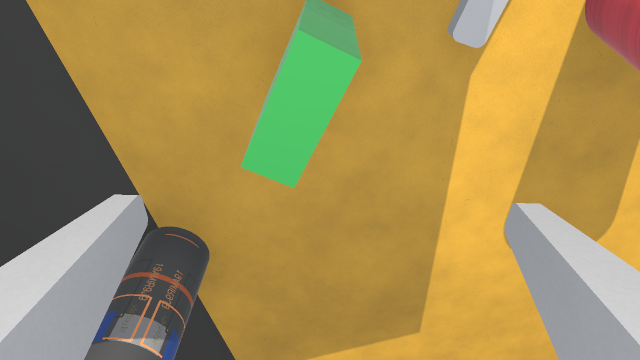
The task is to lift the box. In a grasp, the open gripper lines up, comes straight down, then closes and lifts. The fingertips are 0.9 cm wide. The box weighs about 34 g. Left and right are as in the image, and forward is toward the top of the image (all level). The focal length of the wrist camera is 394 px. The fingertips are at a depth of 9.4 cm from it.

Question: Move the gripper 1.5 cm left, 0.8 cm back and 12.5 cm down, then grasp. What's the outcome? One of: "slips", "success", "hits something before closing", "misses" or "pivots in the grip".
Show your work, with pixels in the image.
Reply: Open fingertips: (215, 72) and (384, 75)
Their height above the table: 3.0 cm
Way in: clear.
The fingers overlap it by 5.1 cm from their tips.
Width at the pads: 3.8 cm
Once gripped, the pads press on it head-on.
Weight: about 34 g
Center of mass: (302, 83), 0.2 cm horizontally from the middle of where it's gripped
The pads can hold that.
Answer: success
